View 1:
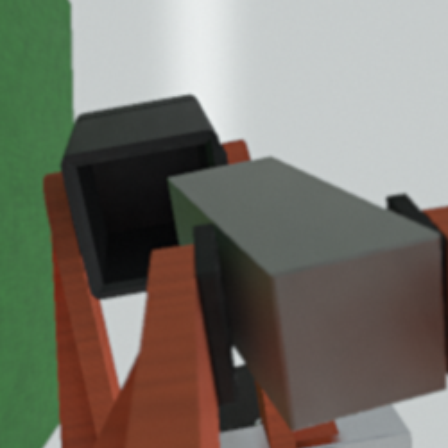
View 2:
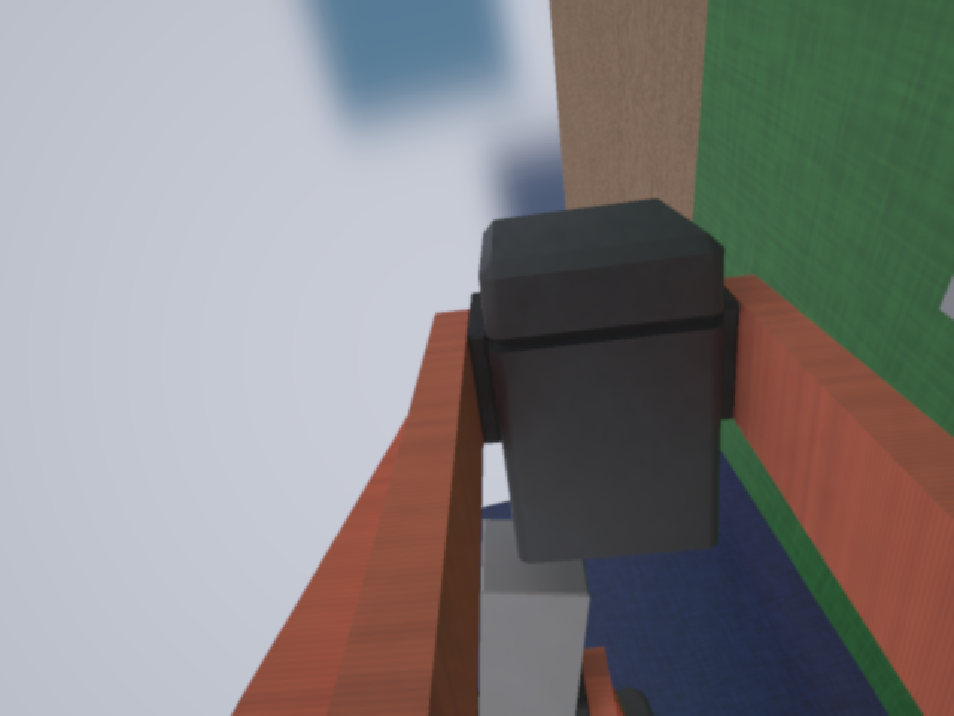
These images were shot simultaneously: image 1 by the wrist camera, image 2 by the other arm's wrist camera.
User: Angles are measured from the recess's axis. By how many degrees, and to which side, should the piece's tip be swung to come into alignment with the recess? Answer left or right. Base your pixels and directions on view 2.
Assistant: 8 degrees, left

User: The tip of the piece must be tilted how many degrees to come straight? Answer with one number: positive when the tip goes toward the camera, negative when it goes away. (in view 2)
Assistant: -3°

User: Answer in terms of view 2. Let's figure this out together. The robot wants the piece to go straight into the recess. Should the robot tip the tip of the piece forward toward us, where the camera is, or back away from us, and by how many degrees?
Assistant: Back away from us, 3 degrees.

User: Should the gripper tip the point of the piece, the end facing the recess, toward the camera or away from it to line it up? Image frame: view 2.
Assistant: Away from it

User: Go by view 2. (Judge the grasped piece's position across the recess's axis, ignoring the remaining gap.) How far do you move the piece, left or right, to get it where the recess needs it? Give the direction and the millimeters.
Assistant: 11.8 mm right

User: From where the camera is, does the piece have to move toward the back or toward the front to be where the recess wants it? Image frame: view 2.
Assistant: front

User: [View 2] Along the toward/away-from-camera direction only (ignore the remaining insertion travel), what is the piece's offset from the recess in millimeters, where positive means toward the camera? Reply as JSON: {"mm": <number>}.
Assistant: {"mm": -1.1}

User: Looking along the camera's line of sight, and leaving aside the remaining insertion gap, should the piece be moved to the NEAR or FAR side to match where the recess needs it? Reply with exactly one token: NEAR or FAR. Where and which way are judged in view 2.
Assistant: NEAR
